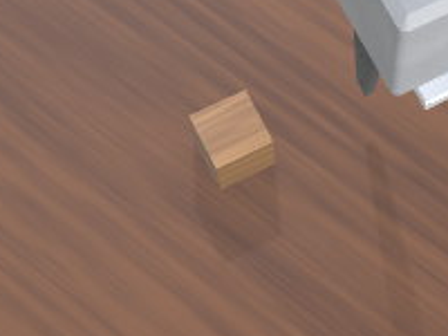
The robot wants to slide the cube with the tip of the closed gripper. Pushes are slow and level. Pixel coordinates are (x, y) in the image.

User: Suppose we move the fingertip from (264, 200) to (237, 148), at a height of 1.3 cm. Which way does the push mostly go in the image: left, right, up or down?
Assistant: up

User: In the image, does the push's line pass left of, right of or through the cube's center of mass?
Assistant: Through it

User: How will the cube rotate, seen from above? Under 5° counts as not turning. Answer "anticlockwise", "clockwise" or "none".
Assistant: none
